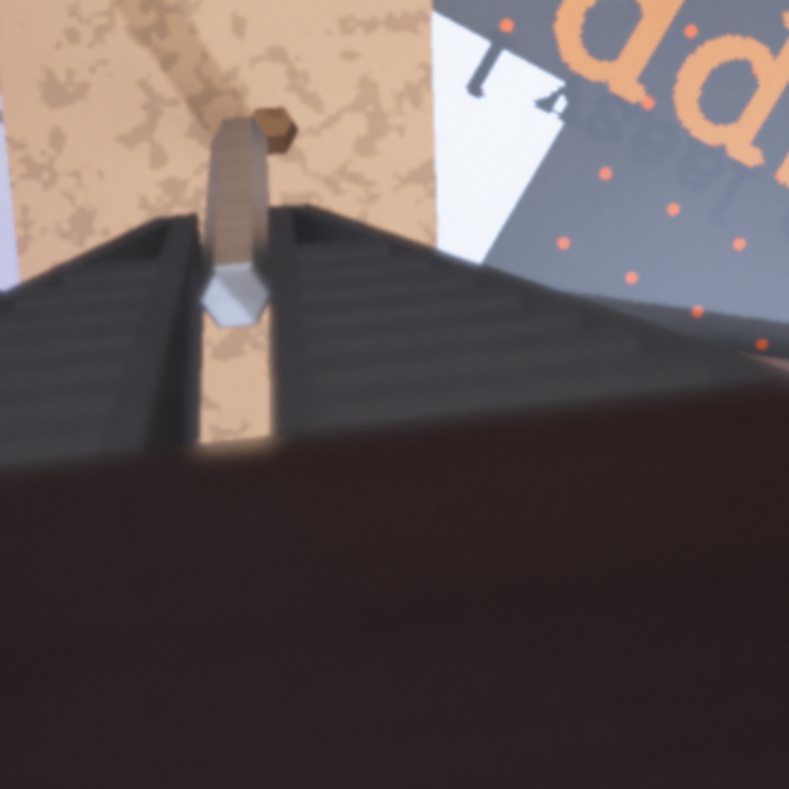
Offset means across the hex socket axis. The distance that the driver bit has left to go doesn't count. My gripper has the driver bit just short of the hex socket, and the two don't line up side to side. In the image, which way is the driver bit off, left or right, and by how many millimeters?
Left, 4 mm
